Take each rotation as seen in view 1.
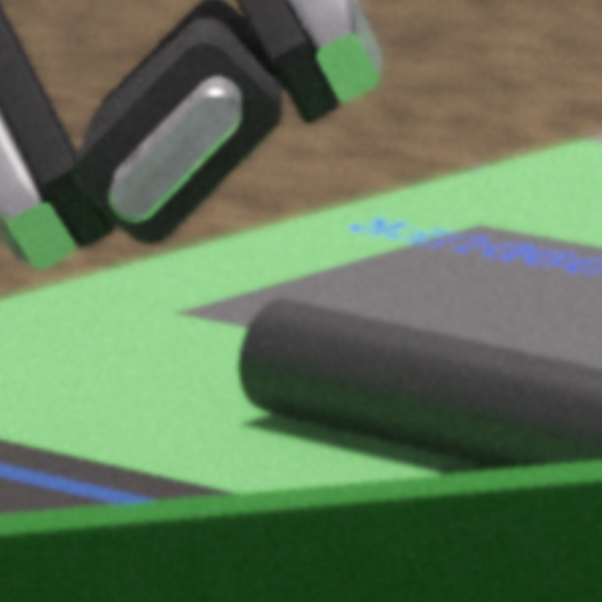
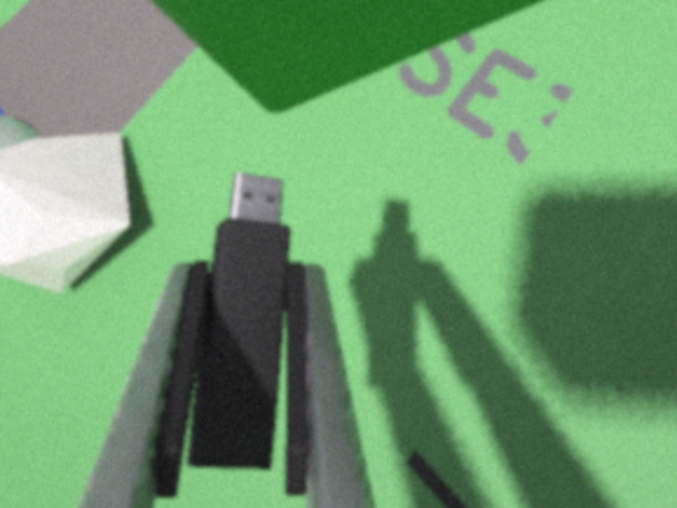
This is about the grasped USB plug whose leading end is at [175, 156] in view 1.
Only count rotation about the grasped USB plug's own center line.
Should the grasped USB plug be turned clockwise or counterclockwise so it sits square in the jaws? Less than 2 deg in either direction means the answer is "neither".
Clockwise
